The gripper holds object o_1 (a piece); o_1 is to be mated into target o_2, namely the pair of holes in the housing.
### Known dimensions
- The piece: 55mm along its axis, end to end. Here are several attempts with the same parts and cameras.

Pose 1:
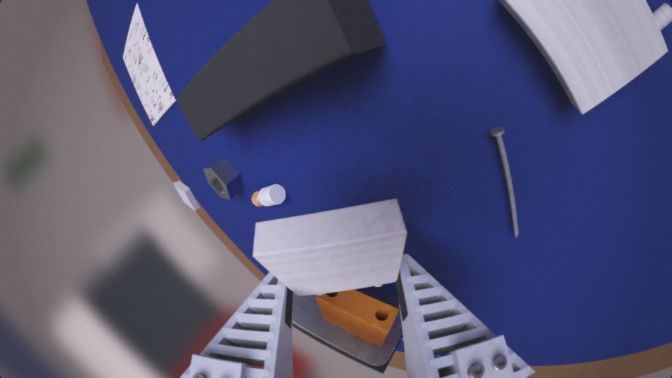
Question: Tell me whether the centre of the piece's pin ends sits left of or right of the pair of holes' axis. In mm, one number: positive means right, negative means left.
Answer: -3
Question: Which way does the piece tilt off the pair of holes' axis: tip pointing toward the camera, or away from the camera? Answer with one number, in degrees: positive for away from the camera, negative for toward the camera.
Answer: 9
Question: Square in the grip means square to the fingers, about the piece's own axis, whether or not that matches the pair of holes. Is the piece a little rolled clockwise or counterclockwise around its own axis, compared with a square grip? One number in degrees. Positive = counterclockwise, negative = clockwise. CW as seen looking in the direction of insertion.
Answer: 3
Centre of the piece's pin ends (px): [349, 286]

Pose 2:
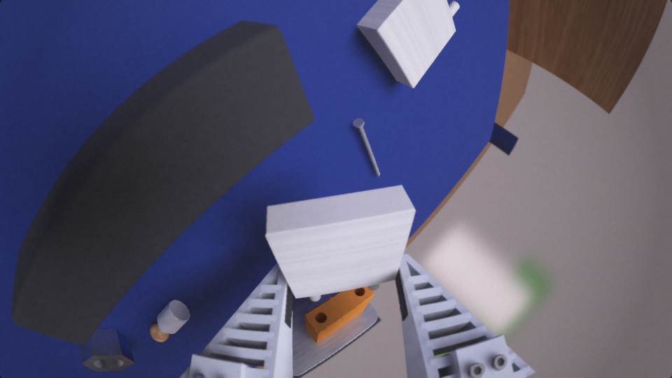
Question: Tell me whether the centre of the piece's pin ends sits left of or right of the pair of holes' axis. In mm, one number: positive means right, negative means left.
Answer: -1
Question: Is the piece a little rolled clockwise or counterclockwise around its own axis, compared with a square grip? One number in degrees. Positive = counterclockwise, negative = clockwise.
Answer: 8
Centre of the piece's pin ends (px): [344, 291]

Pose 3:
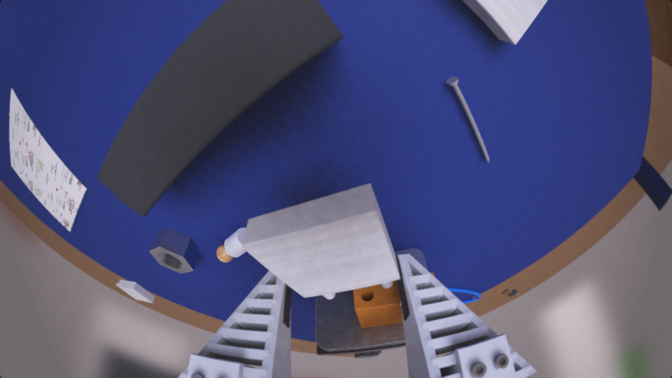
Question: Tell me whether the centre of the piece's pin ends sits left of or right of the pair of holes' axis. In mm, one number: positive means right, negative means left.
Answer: -17
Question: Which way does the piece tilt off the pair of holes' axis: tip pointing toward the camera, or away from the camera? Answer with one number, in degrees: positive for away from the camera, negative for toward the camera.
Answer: 1
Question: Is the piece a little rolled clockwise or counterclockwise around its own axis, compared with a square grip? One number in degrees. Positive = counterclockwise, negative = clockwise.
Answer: 0
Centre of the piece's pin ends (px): [358, 289]

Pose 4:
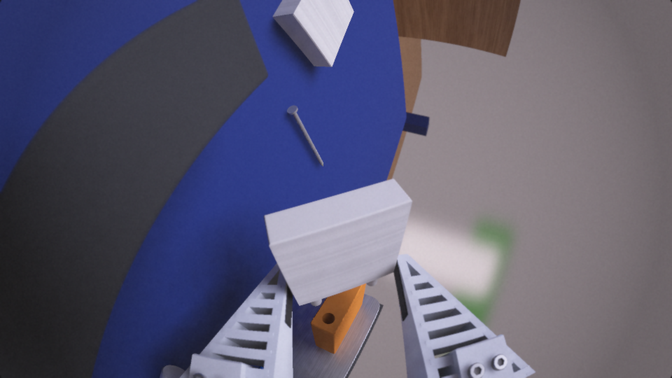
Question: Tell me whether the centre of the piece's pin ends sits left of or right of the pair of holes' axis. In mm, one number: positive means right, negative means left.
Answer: 1
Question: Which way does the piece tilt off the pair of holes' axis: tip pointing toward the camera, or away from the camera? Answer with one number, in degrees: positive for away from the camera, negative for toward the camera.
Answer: 6
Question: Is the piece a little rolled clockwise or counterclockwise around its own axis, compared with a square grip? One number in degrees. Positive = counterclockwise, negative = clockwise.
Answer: 18
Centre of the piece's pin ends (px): [344, 291]

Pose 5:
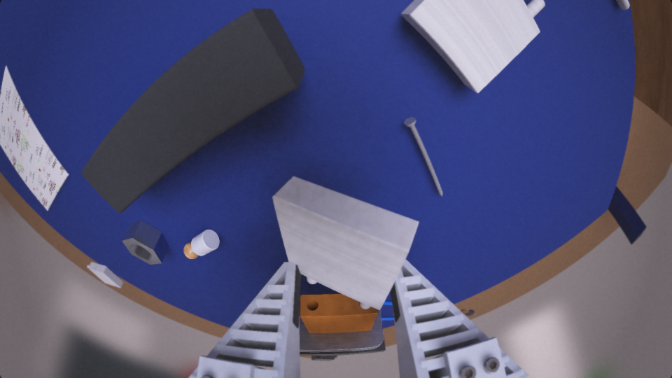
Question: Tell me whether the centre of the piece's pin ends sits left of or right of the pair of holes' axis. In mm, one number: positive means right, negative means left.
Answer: 0
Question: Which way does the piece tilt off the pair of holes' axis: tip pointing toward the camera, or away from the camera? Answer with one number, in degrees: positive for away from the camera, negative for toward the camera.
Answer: 0
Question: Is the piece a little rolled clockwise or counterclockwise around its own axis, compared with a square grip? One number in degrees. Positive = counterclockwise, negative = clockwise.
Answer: -30
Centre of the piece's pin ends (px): [338, 291]
